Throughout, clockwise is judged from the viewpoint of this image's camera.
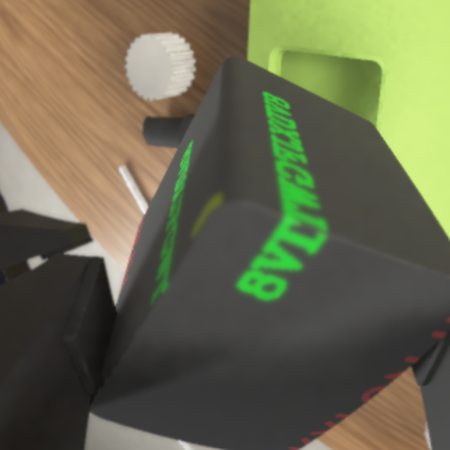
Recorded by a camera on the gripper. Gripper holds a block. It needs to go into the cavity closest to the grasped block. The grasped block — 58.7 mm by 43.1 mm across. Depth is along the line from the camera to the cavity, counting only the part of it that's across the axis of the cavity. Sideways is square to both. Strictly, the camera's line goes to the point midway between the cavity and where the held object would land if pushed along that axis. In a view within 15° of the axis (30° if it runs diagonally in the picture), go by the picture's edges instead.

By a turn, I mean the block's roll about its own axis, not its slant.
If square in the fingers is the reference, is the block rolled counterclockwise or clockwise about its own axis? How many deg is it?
27 degrees clockwise

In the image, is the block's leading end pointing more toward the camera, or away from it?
Away
